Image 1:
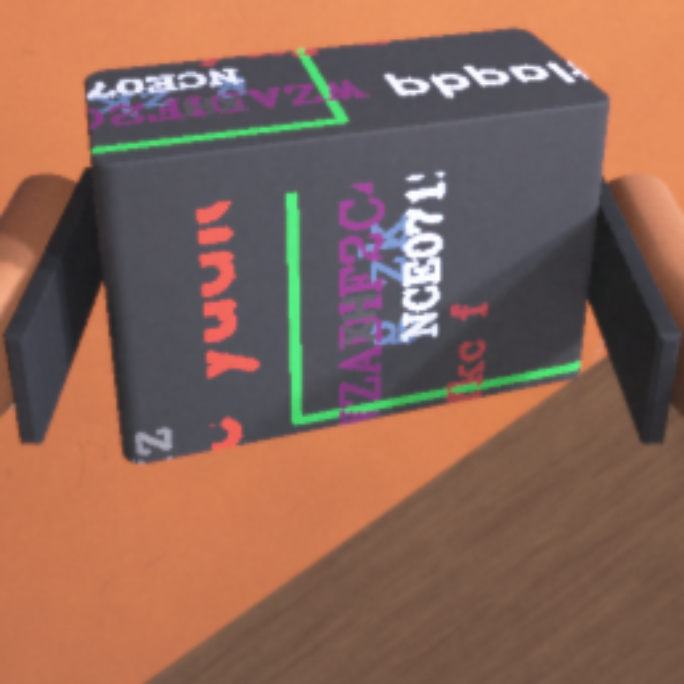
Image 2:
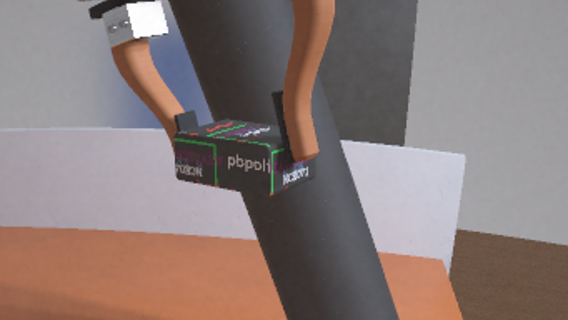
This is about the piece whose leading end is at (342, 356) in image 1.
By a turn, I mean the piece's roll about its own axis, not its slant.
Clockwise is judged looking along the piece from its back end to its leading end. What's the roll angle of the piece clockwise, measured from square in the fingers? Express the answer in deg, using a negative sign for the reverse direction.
-15

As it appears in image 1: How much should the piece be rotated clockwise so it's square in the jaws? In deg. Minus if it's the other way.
15

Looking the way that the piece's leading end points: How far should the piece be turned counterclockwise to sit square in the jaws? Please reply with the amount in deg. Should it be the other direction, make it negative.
-15

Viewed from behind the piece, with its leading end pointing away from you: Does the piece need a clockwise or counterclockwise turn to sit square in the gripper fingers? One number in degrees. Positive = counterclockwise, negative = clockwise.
-15
